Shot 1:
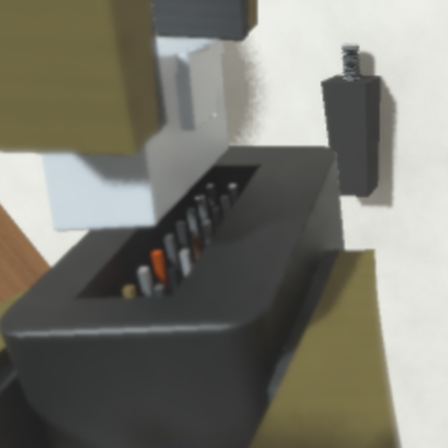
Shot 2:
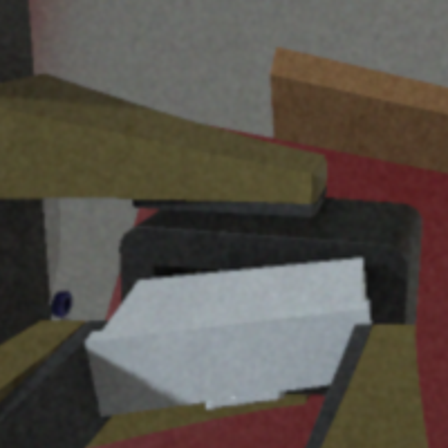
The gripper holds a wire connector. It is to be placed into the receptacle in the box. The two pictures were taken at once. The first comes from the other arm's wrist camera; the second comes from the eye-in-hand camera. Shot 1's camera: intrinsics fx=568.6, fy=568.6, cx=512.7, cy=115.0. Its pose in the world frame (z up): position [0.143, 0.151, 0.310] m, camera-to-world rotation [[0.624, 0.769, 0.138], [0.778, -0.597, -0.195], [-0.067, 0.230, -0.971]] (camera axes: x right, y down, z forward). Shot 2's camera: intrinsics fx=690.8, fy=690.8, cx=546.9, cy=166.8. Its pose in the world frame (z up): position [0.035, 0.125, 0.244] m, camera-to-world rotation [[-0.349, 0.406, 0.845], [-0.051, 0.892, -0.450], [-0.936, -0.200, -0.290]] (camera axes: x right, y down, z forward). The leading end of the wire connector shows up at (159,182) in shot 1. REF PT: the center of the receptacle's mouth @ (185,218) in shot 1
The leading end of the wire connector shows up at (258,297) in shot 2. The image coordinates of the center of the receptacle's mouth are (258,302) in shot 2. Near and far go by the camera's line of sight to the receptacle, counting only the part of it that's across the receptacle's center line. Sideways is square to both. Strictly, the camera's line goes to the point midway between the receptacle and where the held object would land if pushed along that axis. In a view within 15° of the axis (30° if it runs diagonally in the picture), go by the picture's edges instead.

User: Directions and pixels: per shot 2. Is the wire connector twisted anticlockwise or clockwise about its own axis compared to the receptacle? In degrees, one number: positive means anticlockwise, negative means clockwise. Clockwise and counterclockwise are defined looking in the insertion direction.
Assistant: 7
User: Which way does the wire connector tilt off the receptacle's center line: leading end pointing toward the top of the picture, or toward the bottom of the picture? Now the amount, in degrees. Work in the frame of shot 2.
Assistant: Up, 1°
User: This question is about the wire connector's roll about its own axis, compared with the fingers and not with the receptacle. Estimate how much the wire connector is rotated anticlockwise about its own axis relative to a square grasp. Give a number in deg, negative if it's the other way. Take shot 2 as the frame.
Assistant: 3
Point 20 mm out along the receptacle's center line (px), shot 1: (150,57)
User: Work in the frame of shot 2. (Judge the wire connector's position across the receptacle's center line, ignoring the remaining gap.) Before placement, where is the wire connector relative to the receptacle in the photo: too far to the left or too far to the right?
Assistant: It's too far to the right.
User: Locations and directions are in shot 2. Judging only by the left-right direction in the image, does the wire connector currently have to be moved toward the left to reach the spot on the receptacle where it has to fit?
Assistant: Yes
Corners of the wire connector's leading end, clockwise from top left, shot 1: (54,232), (162,152), (228,149), (155,227)
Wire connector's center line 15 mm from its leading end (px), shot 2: (239,357)
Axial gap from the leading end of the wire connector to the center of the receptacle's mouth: 0.42 cm
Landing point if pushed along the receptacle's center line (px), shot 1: (166,213)
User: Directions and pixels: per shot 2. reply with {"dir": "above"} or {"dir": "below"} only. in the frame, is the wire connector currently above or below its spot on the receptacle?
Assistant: {"dir": "above"}
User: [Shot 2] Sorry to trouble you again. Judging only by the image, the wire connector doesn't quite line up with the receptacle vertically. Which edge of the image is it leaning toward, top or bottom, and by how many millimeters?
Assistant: Top, 2.6 mm
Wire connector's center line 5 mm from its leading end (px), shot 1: (154,141)
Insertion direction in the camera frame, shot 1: [-0.04, 0.92, 0.39]
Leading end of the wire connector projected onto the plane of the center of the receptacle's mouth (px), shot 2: (268,284)
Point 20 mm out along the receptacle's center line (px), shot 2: (199,382)
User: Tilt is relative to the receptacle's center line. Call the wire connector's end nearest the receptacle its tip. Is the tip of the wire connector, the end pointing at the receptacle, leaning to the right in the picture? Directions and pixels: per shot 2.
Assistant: No
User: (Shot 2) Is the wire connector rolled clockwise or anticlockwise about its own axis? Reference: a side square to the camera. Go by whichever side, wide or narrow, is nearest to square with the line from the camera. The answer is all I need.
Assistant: Anticlockwise
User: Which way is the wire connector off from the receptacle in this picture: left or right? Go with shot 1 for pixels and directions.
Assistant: left
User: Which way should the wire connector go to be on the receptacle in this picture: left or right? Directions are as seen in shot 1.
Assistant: right
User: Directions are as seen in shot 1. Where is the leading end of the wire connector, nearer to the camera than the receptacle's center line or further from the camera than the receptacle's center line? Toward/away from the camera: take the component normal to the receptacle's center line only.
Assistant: Further
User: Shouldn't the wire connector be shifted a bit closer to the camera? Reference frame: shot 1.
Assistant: Yes
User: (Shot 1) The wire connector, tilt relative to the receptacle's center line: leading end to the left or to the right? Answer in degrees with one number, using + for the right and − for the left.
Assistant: -5
